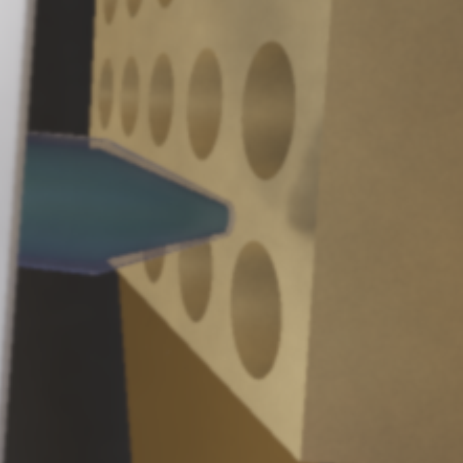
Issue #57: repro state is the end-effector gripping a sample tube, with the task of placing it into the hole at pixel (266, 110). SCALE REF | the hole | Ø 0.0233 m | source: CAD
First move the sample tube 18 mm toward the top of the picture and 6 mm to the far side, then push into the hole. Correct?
No. Swing the sample tube's tail end 3° toward the bottom of the picture, pivoting on its leading end. Then make that move, and push it straight in.
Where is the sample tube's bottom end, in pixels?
(228, 219)
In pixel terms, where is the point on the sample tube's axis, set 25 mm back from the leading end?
(69, 203)
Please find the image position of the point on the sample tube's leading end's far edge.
(222, 217)
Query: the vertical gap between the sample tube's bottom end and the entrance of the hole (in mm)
7 mm
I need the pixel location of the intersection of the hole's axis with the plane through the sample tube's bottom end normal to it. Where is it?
(220, 109)
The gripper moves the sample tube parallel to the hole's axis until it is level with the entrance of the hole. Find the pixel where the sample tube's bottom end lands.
(277, 221)
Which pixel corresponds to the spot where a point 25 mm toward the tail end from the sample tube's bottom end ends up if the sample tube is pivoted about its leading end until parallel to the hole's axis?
(68, 211)
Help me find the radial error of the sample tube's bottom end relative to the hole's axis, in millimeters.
19 mm
